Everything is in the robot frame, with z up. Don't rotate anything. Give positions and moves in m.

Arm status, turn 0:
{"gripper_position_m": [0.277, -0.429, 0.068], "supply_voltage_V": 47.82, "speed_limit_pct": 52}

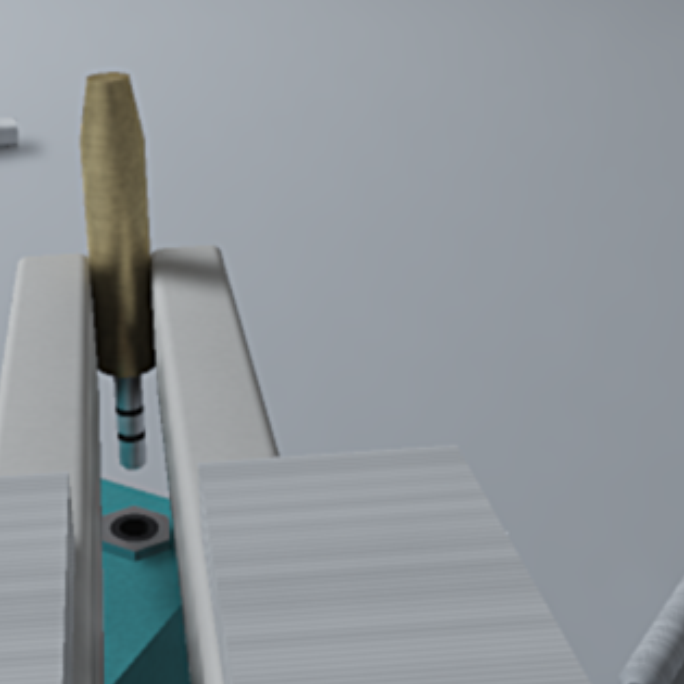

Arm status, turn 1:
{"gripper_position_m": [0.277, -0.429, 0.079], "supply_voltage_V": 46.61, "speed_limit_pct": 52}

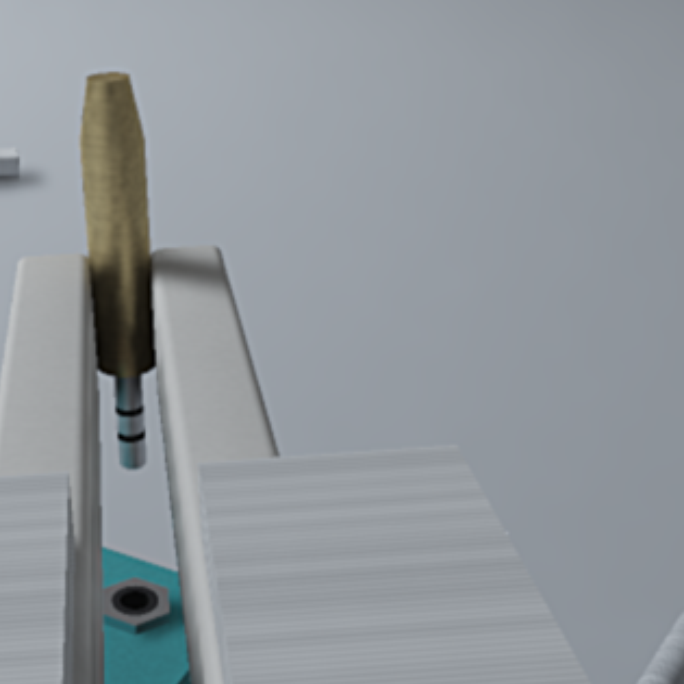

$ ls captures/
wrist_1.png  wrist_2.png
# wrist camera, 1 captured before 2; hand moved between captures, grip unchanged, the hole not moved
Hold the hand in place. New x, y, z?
[0.277, -0.429, 0.079]
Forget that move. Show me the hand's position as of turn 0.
[0.277, -0.429, 0.068]
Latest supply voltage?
46.61 V
